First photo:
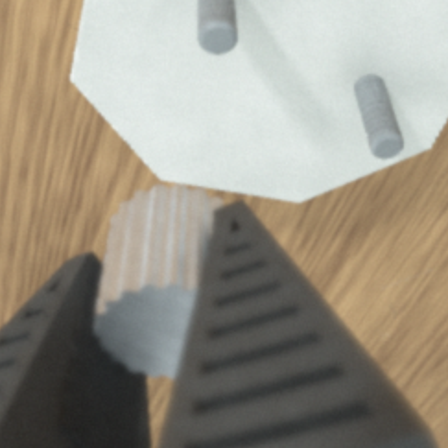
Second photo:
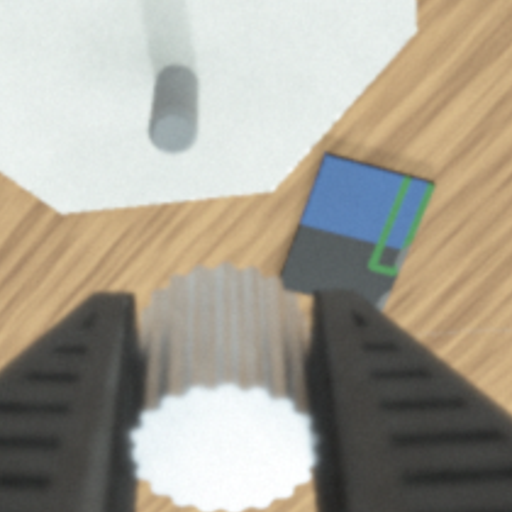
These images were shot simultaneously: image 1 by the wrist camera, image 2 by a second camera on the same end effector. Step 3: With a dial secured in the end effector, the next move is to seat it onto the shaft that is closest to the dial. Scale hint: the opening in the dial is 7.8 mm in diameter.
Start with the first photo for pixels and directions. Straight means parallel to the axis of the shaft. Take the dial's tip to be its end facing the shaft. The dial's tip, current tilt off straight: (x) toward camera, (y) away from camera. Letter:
y
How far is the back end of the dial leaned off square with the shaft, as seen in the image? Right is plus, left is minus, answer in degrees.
-2.1°
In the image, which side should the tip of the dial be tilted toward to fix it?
Left
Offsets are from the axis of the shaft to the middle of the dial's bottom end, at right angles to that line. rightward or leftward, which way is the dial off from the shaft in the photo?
leftward
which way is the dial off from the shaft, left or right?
left
